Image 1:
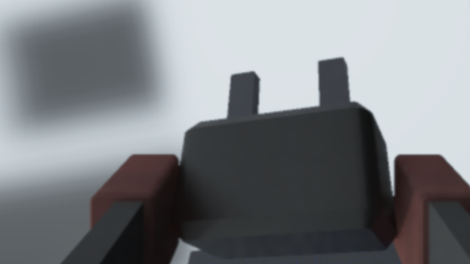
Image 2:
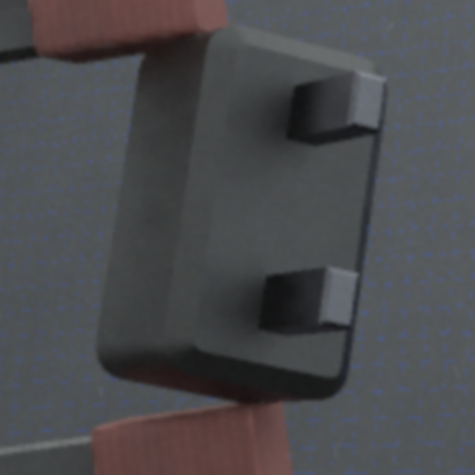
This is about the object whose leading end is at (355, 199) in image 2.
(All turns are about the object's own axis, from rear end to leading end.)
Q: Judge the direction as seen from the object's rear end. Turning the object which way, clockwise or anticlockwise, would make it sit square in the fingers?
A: clockwise

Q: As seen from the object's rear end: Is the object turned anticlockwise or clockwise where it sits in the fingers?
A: anticlockwise

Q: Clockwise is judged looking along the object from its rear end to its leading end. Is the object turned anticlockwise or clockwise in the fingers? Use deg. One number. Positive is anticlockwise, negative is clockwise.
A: +18

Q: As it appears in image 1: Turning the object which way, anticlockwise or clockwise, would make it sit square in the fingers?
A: clockwise
